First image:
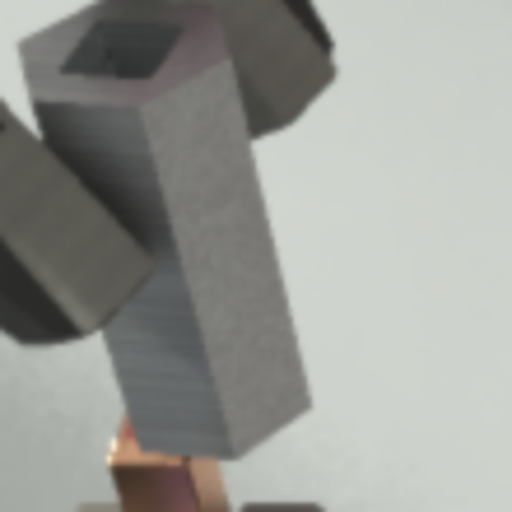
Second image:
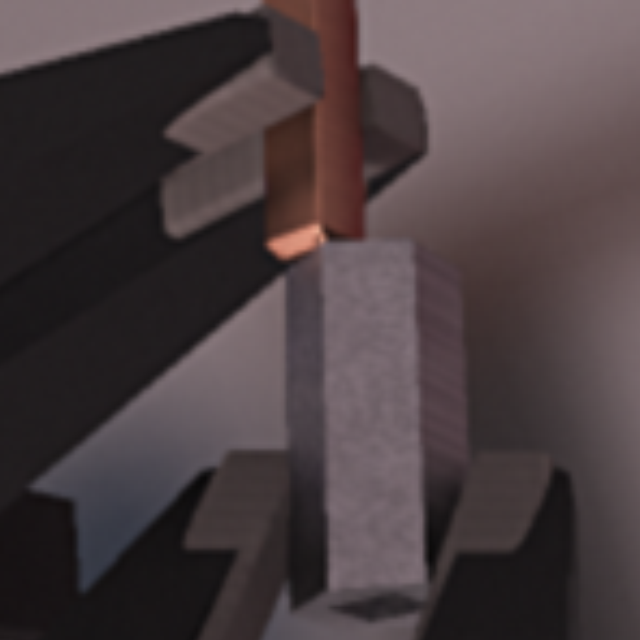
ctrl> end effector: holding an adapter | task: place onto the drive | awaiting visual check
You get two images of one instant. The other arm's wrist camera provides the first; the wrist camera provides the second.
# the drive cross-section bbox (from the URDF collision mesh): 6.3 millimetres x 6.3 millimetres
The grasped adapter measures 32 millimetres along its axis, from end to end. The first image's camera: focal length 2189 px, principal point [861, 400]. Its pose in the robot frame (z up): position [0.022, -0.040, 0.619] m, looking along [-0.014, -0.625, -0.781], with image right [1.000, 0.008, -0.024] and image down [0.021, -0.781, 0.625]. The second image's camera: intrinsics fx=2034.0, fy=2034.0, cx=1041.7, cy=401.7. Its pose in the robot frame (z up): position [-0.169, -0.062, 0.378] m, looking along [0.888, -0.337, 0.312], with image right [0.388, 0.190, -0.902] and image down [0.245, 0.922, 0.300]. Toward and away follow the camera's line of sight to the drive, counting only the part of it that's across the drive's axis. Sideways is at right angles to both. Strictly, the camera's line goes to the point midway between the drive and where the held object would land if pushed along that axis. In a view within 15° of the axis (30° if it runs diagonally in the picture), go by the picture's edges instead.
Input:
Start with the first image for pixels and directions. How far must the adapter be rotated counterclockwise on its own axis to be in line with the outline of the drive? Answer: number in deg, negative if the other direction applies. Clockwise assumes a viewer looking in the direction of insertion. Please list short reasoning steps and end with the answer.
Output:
Across its leading end, its midline runs from [131, 394] to [308, 409]
Matched to the drive, that would run from [127, 402] to [311, 401]
So it's rolled about 8° clockwise
=> 8

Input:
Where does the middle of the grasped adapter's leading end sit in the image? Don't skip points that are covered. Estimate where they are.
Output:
[219, 402]

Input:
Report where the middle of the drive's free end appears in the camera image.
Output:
[153, 423]

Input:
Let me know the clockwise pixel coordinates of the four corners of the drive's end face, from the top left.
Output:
[127, 401], [194, 401], [179, 447], [110, 446]

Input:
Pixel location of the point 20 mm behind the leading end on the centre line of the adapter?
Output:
[162, 193]

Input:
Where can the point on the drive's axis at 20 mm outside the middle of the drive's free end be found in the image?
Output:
[94, 215]

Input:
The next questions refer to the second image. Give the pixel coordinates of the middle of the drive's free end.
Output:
[317, 257]

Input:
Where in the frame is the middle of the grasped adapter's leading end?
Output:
[373, 269]

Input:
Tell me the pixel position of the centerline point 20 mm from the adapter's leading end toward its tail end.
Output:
[379, 475]

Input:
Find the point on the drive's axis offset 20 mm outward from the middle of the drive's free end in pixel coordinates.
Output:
[323, 468]

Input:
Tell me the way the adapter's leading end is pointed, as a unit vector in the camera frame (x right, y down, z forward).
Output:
[-0.14, -0.93, 0.34]

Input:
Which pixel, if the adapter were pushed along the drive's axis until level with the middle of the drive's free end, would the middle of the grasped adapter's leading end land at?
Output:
[373, 266]

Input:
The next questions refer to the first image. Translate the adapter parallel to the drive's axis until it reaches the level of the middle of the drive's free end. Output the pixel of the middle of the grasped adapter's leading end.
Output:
[220, 404]

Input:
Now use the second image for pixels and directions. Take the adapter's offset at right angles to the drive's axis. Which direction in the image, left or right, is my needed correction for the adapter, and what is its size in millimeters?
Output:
Left, 4.8 mm
